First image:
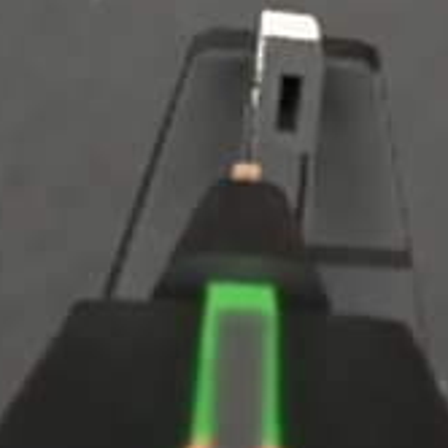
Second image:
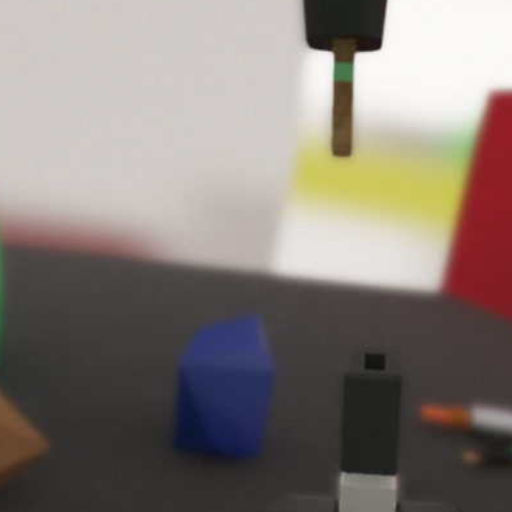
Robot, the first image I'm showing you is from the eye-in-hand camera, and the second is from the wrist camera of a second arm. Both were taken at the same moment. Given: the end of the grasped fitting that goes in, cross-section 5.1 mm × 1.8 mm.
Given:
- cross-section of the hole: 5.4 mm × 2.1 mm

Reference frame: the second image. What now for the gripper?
Roll the grasped fitting 3 degrees clockwise, as seen from its tail end. Move the grasped fitting 0.004 m right and 0.003 m away from the camera. Then slide it straight in.

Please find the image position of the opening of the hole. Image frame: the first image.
(289,103)

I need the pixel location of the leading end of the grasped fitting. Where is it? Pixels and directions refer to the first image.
(245,195)

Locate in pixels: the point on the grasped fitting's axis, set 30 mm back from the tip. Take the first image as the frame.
(237,365)

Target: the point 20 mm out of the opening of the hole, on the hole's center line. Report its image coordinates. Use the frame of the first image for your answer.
(295,165)

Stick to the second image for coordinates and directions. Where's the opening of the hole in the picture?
(374,361)

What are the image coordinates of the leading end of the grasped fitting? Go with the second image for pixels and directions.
(342,157)

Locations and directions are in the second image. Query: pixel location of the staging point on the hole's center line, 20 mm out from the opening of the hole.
(383,150)

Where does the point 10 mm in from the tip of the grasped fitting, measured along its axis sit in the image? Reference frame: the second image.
(345,32)

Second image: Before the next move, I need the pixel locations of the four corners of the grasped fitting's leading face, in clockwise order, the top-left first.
(331,156), (350,157), (351,158), (334,157)

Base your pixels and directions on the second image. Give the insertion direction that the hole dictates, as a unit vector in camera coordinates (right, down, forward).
[-0.03, 0.97, 0.25]

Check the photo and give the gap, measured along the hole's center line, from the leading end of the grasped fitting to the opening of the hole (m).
0.019 m

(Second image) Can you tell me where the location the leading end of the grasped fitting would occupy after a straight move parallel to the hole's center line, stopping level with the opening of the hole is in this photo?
(336,368)

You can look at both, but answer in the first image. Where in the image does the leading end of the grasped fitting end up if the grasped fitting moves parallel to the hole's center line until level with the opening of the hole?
(247,131)
